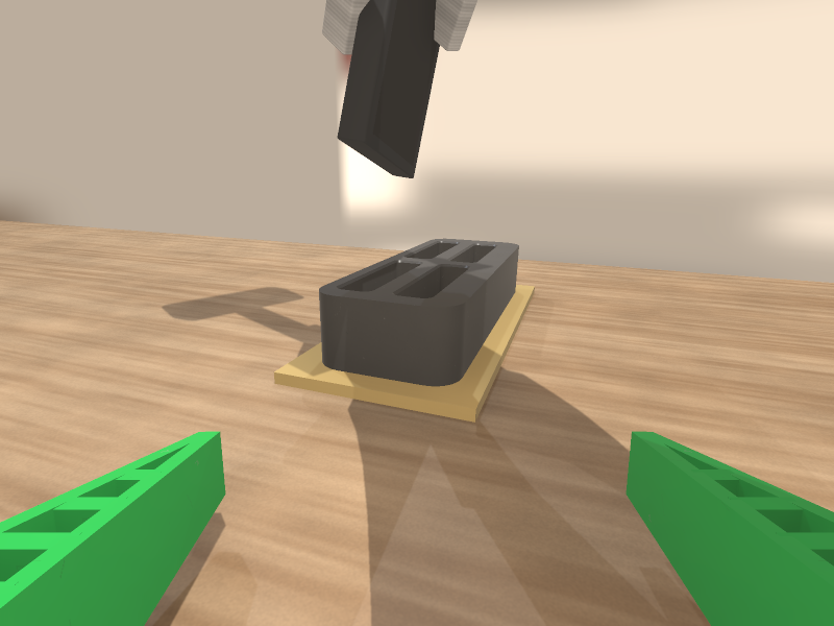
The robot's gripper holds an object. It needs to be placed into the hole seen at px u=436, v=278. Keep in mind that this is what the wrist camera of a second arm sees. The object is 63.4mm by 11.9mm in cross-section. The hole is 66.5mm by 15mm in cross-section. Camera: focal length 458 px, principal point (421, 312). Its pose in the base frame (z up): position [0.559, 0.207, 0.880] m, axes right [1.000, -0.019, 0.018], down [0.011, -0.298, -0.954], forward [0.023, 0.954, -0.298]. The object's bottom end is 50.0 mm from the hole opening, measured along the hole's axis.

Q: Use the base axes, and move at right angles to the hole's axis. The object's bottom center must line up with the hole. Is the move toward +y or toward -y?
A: -y

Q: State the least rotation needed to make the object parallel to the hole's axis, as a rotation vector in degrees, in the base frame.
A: [10, -11, 0]

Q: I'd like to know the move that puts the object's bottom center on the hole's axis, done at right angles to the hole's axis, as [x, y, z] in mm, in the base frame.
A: [25.4, -8.9, 0.0]

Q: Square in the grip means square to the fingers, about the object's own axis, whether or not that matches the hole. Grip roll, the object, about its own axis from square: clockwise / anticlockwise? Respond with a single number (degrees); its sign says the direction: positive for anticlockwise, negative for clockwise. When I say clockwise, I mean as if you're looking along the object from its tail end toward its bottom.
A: 30

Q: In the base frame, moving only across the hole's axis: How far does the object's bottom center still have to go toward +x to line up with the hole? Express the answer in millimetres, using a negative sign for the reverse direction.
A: 25.4

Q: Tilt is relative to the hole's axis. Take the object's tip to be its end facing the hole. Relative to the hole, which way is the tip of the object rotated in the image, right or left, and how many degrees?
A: Left, 11 degrees

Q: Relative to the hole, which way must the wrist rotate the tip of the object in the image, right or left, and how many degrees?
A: Right, 11 degrees

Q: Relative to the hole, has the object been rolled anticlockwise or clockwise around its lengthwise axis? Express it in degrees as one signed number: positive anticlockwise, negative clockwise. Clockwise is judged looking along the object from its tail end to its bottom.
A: 2

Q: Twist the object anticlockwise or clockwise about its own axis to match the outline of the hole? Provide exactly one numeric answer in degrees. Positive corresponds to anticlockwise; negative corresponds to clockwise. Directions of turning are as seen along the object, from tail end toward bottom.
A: -2

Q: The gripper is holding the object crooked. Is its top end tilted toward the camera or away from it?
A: away

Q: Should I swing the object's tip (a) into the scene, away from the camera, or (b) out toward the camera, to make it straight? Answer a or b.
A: a

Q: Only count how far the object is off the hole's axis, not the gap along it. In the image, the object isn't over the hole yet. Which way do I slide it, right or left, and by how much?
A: Right, 25.4 mm

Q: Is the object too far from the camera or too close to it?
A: Too far from the camera, by 9.1 mm.

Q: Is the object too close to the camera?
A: No.

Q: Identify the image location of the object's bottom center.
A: (380, 161)

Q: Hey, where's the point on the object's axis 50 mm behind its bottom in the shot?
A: (402, 42)

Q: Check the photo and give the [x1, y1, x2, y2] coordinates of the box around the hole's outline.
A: [392, 263, 469, 298]

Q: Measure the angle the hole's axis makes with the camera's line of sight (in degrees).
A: 77 degrees

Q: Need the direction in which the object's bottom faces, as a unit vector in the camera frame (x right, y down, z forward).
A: [-0.20, 0.97, 0.12]

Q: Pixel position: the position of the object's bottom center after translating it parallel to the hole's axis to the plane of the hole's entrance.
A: (381, 273)

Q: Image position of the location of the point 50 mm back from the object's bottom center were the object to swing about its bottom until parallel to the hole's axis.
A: (379, 31)

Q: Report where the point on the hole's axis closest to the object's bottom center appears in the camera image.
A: (439, 162)
